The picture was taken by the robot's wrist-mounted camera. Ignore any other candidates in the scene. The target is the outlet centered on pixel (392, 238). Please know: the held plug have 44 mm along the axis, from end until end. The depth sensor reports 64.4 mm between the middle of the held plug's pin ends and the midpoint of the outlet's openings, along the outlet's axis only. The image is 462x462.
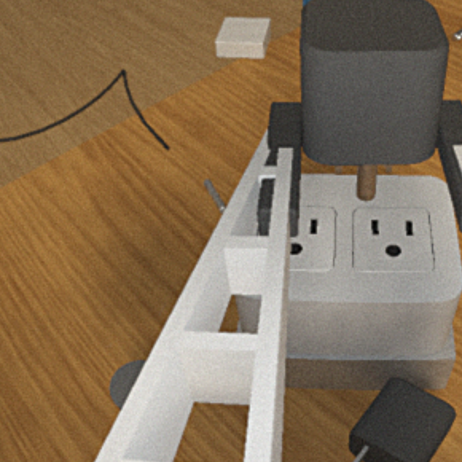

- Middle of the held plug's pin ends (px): [364, 179]
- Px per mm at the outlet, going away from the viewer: 2.1
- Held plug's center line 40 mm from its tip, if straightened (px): [370, 43]
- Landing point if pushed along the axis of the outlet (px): [356, 316]
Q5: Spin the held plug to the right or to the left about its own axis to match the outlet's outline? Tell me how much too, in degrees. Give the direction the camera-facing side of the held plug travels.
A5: Left, 3 degrees
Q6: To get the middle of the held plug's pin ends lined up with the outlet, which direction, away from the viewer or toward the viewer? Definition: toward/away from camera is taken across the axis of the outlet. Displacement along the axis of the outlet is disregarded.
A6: Away
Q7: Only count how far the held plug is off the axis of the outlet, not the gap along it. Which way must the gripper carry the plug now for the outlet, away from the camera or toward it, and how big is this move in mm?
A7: Away from the camera, 35 mm.
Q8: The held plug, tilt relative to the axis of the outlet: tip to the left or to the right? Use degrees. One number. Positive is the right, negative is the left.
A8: 0
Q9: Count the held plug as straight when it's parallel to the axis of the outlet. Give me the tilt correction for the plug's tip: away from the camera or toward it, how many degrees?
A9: Away from the camera, 2°
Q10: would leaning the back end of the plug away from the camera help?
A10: no
